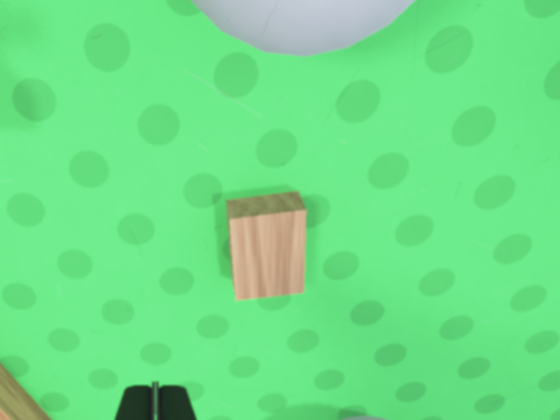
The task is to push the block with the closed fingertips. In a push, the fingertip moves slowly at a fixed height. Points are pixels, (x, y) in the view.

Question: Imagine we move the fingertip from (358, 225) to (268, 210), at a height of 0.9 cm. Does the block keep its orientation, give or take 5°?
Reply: No.
